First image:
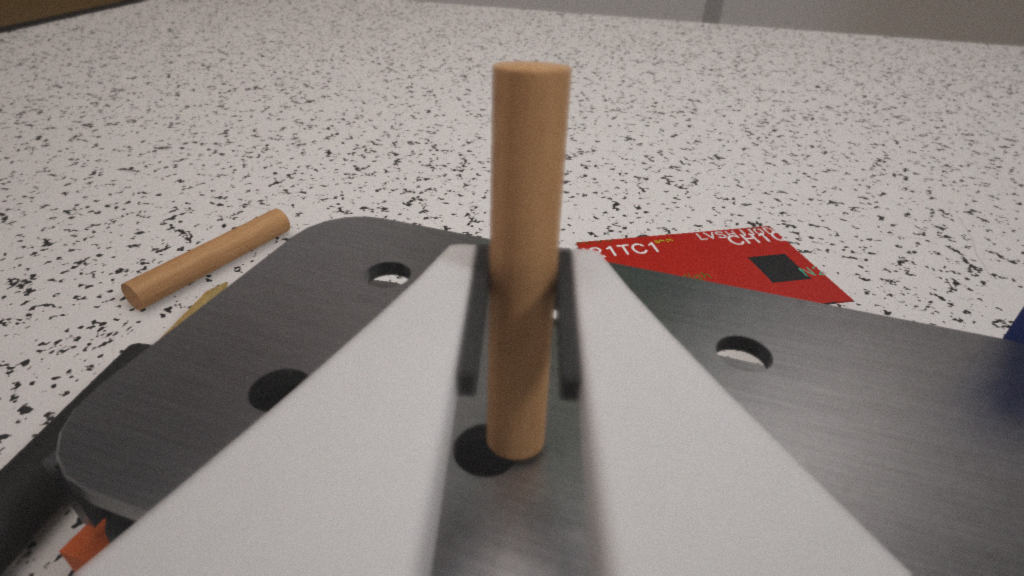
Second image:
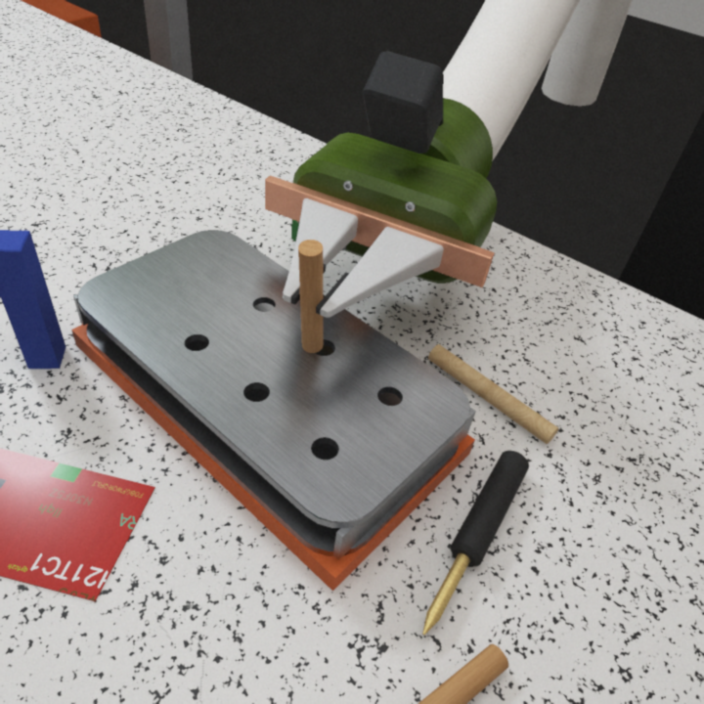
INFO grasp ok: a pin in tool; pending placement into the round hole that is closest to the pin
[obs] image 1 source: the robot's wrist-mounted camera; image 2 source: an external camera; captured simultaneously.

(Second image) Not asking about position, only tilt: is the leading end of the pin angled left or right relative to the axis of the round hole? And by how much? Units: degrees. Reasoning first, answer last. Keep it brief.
Leading end at (312, 344)
50 mm back along its center line: (311, 269)
If it were straight, that would be at (318, 260)
The difference has a component of 6.8 px left
At about 2.36 px/mm, that's 6.8 / 2.36 = 2.9 mm
Its upper end leans asin(2.9 / 50) = 3° that way, so its leading end points right
Answer: Right, 3 degrees
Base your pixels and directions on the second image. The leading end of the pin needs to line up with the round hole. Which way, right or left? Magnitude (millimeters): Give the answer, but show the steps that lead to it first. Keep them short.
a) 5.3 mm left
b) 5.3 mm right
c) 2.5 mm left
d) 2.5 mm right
Leading end at (312, 344), round hole at (323, 347)
Gap along the axis ≈ 0.8 mm
Pushed straight in, it lands at (312, 346)
Its miss has a component of 11.0 px left
Scale that way ≈ 2.06 px/mm
Offset = 11.0 / 2.06 = 5.3 mm
Answer: b
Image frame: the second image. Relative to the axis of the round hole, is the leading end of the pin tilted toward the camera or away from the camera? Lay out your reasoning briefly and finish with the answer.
Leading end at (312, 344)
50 mm back along its center line: (311, 269)
If it were straight, that would be at (318, 260)
The difference has a component of 8.3 px toward the camera
At about 1.42 px/mm, that's 8.3 / 1.42 = 5.8 mm
Its upper end leans asin(5.8 / 50) = 7° that way, so its leading end points away from the camera
Answer: Away
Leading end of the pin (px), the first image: (515, 438)
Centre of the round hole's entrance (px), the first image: (486, 449)
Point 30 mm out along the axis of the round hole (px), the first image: (486, 313)
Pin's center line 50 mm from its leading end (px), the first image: (527, 160)
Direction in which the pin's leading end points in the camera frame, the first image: [-0.03, 0.89, 0.46]
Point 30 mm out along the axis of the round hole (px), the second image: (327, 299)
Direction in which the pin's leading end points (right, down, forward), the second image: [-0.04, 0.63, 0.78]
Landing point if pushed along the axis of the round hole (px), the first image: (515, 442)
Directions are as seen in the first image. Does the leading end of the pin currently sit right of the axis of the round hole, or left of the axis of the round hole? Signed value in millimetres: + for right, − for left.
5.1
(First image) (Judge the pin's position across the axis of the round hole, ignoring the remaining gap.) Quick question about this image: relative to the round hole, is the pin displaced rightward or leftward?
It's displaced rightward.
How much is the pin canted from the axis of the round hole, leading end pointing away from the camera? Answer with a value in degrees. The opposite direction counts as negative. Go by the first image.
-8
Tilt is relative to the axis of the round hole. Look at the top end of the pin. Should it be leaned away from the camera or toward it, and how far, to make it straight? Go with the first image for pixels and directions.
Toward the camera, 8 degrees
